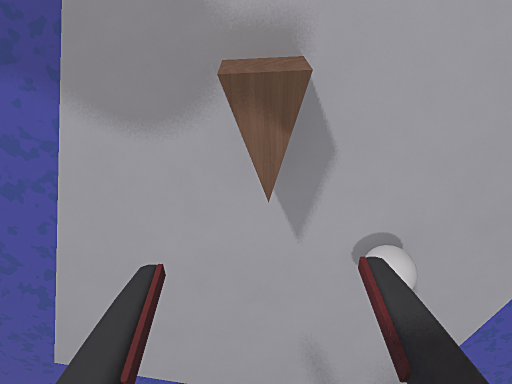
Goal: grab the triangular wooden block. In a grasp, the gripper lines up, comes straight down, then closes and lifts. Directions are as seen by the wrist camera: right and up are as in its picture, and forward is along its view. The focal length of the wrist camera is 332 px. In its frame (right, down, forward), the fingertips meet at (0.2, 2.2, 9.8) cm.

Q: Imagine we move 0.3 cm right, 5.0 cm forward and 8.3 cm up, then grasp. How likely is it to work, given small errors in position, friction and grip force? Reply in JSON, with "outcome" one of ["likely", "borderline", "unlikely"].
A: {"outcome": "borderline"}

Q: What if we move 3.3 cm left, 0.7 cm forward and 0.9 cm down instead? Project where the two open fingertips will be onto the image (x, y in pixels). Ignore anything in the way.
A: (65, 291) and (245, 284)

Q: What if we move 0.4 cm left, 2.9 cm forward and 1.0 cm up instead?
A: (175, 226) and (324, 220)

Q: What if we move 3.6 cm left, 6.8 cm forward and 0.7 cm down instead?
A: (129, 252) and (243, 248)

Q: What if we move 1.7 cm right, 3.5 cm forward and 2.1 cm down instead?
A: (232, 300) and (374, 295)
